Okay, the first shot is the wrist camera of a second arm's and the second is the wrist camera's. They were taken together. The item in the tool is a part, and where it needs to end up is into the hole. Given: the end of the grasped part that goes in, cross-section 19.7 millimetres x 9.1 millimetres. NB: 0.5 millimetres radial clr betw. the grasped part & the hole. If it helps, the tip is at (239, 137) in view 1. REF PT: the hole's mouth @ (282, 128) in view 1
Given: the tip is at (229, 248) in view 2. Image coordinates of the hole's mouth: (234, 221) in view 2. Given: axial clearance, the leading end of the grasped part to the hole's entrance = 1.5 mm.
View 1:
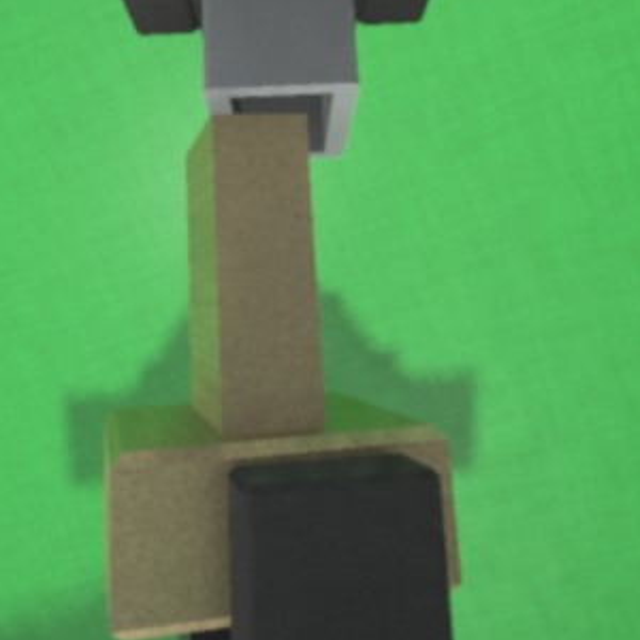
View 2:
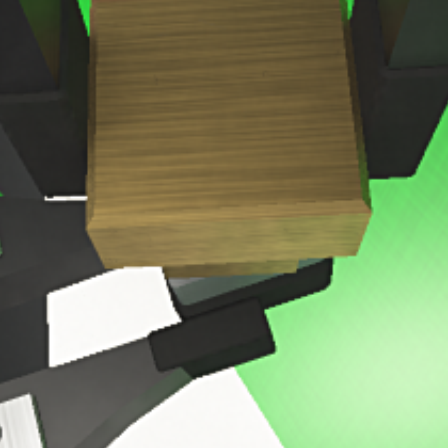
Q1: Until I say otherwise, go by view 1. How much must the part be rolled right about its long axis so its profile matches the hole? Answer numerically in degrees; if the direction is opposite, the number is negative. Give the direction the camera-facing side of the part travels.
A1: -15
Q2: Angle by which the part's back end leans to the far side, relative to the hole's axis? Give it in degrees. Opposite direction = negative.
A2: 5
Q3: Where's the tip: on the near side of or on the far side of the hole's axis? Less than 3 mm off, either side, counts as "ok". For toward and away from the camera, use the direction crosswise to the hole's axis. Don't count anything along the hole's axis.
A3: ok
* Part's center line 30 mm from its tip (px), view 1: (252, 441)
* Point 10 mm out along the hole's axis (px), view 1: (286, 219)
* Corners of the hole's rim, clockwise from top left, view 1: (228, 97), (333, 92), (324, 152), (242, 155)
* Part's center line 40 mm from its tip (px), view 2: (221, 95)
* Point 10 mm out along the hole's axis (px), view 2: (228, 194)
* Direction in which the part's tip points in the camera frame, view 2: [0.07, 0.32, 0.94]
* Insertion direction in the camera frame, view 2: [0.15, 0.28, 0.95]
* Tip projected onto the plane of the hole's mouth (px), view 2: (230, 251)
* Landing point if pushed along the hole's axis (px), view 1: (239, 123)
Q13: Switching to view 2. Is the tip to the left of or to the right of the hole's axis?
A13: Left
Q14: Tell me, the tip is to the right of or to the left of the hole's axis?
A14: Left
